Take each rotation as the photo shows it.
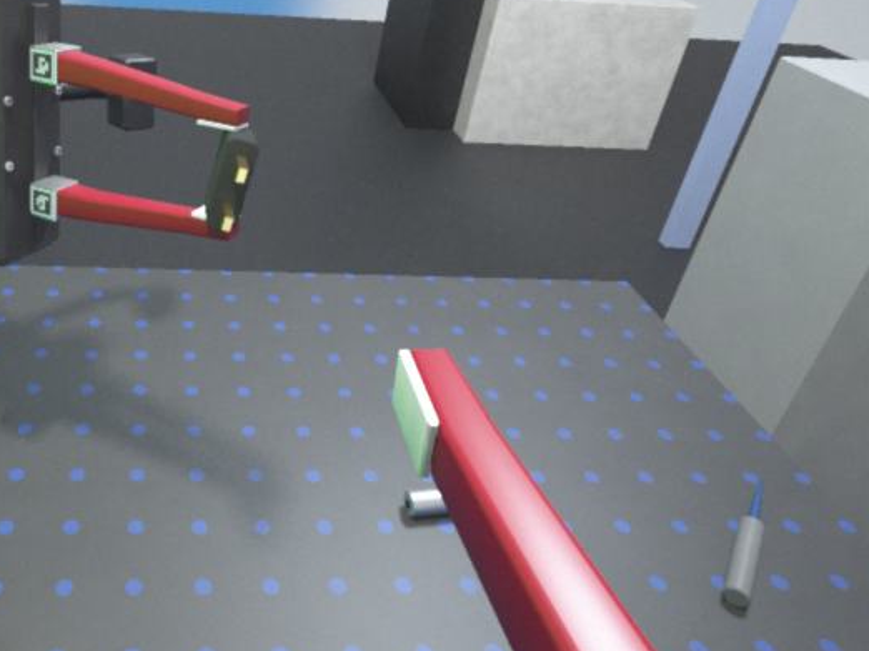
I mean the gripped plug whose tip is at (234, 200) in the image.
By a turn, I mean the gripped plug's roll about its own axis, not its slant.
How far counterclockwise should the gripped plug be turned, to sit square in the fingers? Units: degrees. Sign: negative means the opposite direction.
11
